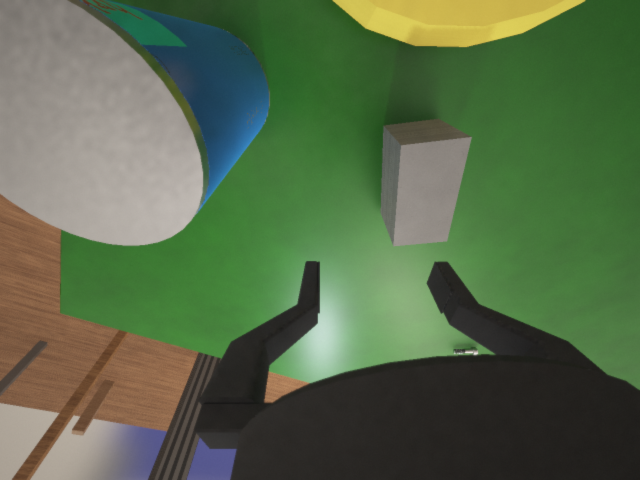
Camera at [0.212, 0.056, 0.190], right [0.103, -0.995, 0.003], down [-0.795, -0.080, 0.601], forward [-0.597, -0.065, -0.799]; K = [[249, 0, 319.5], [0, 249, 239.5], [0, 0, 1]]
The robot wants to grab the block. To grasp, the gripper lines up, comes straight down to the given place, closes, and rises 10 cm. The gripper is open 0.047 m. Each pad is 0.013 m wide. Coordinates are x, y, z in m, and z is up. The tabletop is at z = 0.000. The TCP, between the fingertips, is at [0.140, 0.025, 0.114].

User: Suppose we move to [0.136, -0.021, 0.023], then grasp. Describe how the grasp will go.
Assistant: It's held firmly, and lifts cleanly.

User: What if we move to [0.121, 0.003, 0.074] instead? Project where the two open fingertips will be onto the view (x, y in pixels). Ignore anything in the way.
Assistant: [352, 251] and [429, 251]

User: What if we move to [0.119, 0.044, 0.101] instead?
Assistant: [279, 280] and [370, 280]

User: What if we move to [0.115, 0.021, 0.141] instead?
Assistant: [321, 364] and [438, 364]

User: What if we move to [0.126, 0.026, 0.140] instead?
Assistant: [313, 349] and [438, 349]
